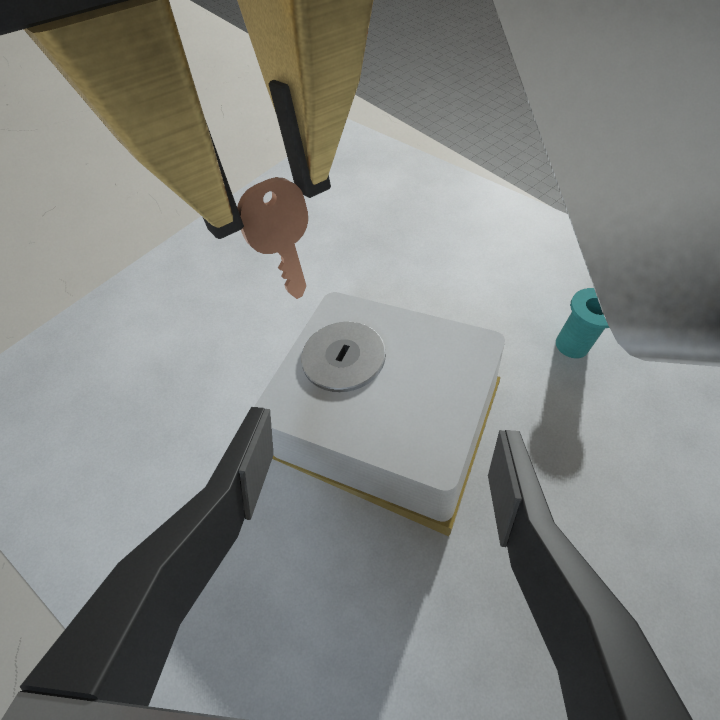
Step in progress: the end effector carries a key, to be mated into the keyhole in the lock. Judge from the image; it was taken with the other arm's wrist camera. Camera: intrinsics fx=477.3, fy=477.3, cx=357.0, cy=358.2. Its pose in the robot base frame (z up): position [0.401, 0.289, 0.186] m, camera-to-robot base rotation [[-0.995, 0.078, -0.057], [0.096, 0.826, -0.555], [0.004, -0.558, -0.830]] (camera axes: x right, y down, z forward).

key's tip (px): x=298, y=296
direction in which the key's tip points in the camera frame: [0.15, 0.69, 0.71]
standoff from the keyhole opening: 27.1 mm
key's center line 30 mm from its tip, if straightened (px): x=276, y=222
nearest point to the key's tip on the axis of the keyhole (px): x=331, y=302
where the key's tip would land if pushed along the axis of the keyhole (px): x=313, y=346
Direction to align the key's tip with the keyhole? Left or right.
right
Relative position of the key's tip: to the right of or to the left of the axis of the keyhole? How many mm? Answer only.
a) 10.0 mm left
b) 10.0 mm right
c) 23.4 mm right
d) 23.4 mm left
a
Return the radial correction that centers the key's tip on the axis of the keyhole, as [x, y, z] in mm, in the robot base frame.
[-10.7, 4.8, 1.5]
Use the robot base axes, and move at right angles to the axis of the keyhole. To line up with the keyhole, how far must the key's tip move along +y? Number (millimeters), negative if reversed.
+4.8
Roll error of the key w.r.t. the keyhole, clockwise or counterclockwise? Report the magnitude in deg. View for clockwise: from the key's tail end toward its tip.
clockwise, 30.7°
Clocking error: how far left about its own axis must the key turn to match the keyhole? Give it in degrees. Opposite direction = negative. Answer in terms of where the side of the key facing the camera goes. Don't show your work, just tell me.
-30.7
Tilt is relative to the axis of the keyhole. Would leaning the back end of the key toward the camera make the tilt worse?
No
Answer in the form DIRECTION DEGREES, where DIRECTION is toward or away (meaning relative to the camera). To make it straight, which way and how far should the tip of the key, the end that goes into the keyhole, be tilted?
away 7.8
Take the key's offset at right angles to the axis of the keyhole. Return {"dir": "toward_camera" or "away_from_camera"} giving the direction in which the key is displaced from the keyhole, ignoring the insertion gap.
{"dir": "away_from_camera"}
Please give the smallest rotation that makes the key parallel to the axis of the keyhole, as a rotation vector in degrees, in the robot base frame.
[-8, -2, 1]
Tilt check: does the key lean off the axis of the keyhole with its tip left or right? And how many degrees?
right, 0.7°
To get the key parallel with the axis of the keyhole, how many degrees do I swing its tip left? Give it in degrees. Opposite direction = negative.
+0.7
